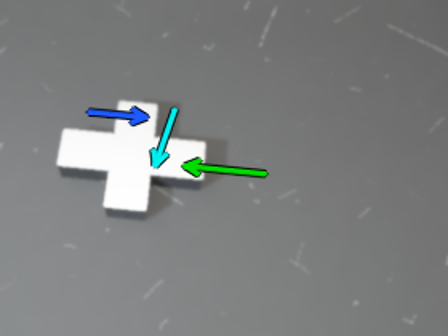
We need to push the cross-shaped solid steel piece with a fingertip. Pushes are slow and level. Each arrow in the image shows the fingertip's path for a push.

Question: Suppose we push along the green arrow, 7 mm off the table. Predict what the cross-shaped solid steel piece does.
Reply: It slides along with almost no turn.
